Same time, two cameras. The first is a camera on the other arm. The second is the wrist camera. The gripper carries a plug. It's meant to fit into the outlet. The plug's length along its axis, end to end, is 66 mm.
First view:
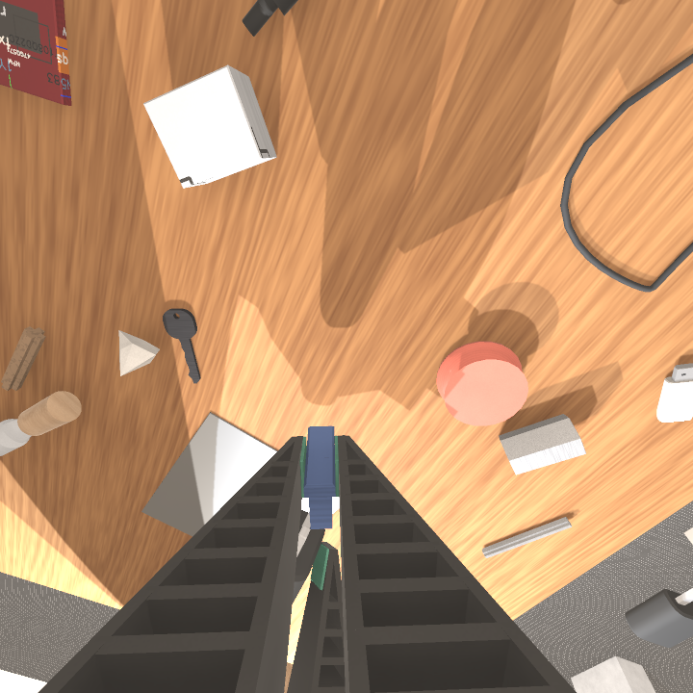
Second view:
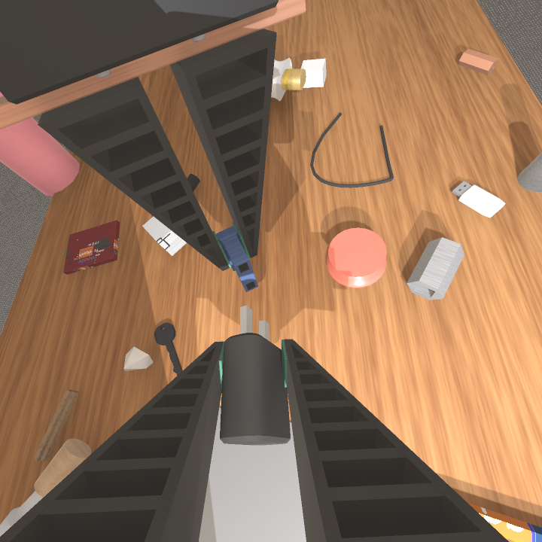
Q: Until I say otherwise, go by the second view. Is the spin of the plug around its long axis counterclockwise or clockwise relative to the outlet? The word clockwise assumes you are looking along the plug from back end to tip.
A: counterclockwise
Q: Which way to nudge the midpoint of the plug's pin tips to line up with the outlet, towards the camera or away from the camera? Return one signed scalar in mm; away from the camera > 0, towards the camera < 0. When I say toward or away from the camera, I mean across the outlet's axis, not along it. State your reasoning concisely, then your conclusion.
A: The second view: tip at x=255, y=315, outlet at x=247, y=277
The first view: tip at x=312, y=515, outlet at x=322, y=497
Let g be the gap along the axis, d the offset away from the second view's camera, and s the offset to the right in the second view
s ≈ -5.8 mm
In the second view it looks 21.9 mm out along the axis: 0.85 g + 0.52 d + 0.01 s = 21.9
In the first view it looks 8.1 mm out along the axis: 0.66 g - 0.75 d + 0.06 s = 8.1
Solving: g = 21.3 mm, d = 7.5 mm
So: -7.5
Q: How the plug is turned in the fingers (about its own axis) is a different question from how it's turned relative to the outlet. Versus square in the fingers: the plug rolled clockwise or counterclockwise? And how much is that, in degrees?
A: counterclockwise, 26°
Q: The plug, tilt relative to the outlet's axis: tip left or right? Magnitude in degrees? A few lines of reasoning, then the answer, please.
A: Tip at x=255, y=315
50 mm back along its center line: x=257, y=406
If it were straight, that would be at x=295, y=396
The difference has a component of 38.4 px left
At about 2.02 px/mm, that's 38.4 / 2.02 = 19.0 mm
Its back end leans asin(19.0 / 50) = 22° that way, so its tip points right
So: right, 22°
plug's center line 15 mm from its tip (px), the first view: x=302, y=535
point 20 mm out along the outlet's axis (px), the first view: x=323, y=526
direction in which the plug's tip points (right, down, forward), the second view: [-0.04, -0.85, 0.53]
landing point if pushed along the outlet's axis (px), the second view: x=241, y=287
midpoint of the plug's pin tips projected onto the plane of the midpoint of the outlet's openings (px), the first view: x=310, y=484
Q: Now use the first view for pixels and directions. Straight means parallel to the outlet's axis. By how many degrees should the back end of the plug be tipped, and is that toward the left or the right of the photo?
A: 23°, toward the right.
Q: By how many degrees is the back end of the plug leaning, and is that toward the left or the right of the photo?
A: 23°, toward the left.
